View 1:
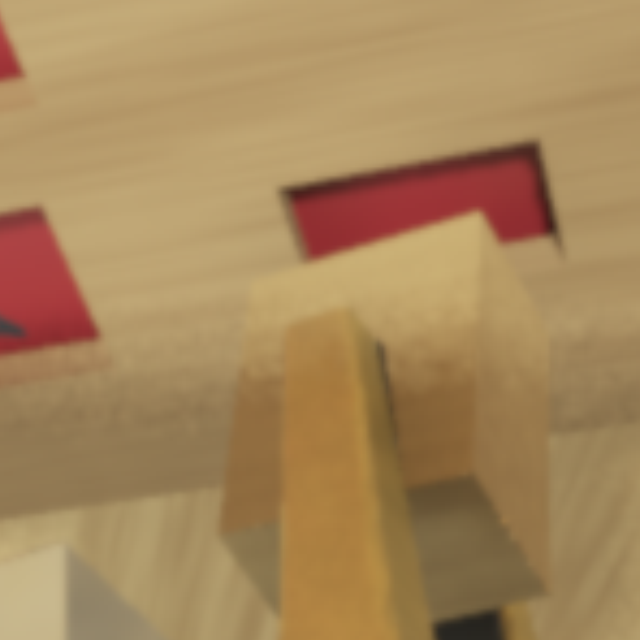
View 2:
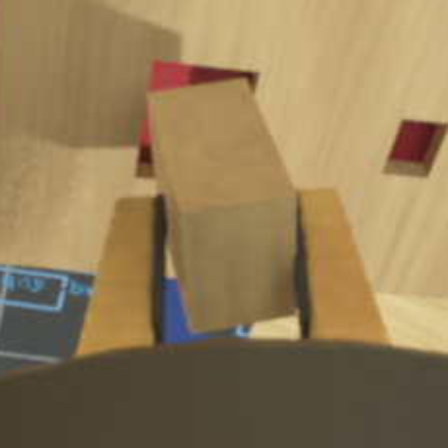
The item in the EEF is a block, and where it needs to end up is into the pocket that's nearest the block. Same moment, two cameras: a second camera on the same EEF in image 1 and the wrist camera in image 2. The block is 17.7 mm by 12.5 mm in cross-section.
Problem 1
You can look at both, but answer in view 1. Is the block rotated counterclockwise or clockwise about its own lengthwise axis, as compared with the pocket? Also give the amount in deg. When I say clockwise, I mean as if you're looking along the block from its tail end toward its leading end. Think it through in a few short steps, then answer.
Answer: Across its leading end, its midline runs from [289, 338] to [515, 272]
Matched to the pocket, that would run from [280, 319] to [522, 292]
So it's rolled about 13° counterclockwise
=> Counterclockwise, 13 deg
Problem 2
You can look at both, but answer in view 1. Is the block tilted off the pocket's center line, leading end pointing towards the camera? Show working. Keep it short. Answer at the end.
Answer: Leading end at [399, 306]
10 mm back along its center line: [393, 405]
If it were straight, that would be at [408, 414]
The difference has a component of 8.4 px towards the camera
At about 9.11 px/mm, that's 8.4 / 9.11 = 0.9 mm
Its tail end leans asin(0.9 / 10) = 5° that way, so its leading end points away from the camera
=> No
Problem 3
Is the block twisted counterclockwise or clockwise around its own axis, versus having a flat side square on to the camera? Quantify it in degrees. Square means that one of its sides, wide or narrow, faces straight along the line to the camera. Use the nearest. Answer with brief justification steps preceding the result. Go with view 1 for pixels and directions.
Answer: Across its leading end, its midline runs from [289, 338] to [515, 272]
Square to the camera, that would run from [276, 298] to [524, 314]
So it's rolled about 27° counterclockwise
=> Counterclockwise, 27 deg
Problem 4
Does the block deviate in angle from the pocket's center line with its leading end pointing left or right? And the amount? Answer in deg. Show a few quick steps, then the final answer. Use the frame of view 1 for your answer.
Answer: Leading end at [399, 306]
10 mm back along its center line: [393, 405]
If it were straight, that would be at [408, 414]
The difference has a component of 14.3 px left
At about 14.59 px/mm, that's 14.3 / 14.59 = 1.0 mm
Its tail end leans asin(1.0 / 10) = 6° that way, so its leading end points right
=> Right, 6 deg
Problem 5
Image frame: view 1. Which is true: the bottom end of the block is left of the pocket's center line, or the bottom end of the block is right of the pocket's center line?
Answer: Left
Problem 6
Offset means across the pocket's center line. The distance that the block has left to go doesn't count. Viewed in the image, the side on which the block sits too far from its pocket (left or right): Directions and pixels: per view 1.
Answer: Left
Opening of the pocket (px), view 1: [423, 228]
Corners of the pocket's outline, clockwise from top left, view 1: [275, 188], [539, 138], [567, 267], [317, 310]
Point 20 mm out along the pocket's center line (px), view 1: [443, 440]
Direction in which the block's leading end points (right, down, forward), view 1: [0.15, -0.66, 0.73]
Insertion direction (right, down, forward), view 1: [0.04, -0.72, 0.69]
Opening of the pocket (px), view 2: [194, 126]
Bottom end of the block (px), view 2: [200, 145]
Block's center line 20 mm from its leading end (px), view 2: [232, 242]
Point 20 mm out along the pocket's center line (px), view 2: [204, 226]
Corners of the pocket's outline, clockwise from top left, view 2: [153, 60], [260, 71], [231, 186], [134, 177]
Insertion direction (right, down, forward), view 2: [-0.05, -0.69, 0.72]
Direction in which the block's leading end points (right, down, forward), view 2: [-0.17, -0.63, 0.76]
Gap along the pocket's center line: 7.2 mm
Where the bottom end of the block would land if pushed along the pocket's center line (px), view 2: [196, 113]
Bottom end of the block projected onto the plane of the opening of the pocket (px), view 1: [393, 234]
